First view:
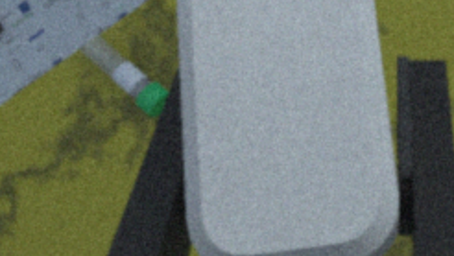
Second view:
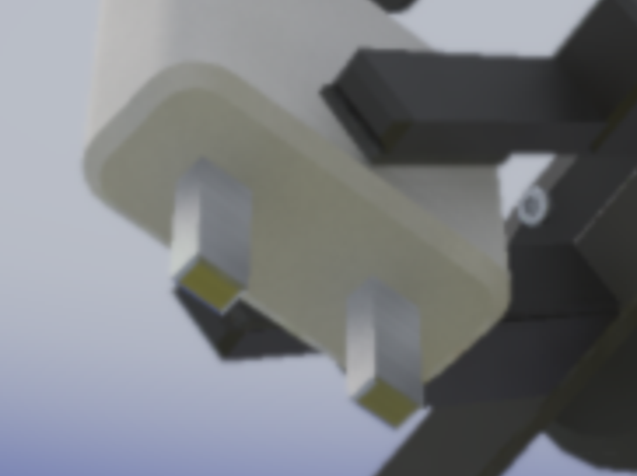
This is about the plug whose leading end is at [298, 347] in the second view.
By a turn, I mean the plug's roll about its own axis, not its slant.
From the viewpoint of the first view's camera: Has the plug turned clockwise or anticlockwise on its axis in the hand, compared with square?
Anticlockwise
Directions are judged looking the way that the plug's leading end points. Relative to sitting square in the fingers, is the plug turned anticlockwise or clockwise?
Anticlockwise
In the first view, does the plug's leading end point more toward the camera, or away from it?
Away
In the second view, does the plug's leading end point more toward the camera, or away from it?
Toward
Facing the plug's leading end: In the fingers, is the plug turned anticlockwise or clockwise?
Clockwise
